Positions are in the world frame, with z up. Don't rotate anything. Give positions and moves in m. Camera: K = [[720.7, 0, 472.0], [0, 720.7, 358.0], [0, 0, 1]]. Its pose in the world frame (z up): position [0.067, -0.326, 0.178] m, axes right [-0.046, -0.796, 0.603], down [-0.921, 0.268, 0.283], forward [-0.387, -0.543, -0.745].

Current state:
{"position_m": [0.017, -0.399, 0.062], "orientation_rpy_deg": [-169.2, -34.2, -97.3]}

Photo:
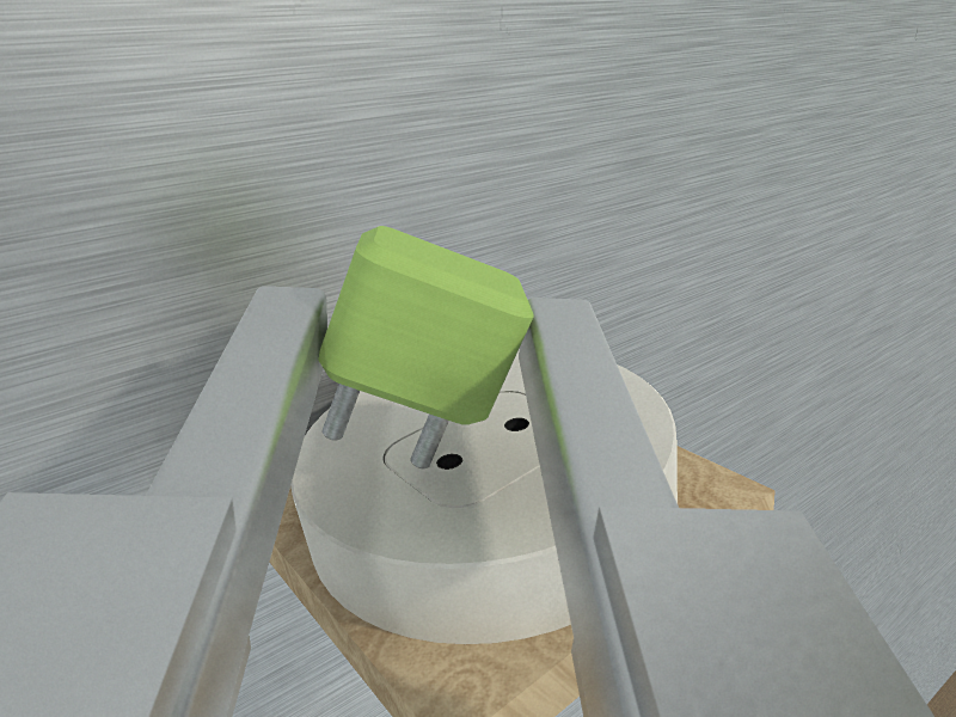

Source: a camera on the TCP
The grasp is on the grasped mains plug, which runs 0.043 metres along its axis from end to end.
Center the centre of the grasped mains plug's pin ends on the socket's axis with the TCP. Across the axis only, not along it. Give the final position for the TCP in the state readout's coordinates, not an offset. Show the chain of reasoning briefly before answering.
Now at [0.017, -0.399, 0.062]
Move by [0.003, -0.023, 0.006]
x: 0.017 + 0.003 = 0.020
y: -0.399 - 0.023 = -0.422
z: 0.062 + 0.006 = 0.068
Final answer: [0.020, -0.422, 0.068]
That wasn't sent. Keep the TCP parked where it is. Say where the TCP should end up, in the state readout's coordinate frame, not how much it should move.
[0.017, -0.399, 0.062]
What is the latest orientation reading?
[-169.2, -34.2, -97.3]
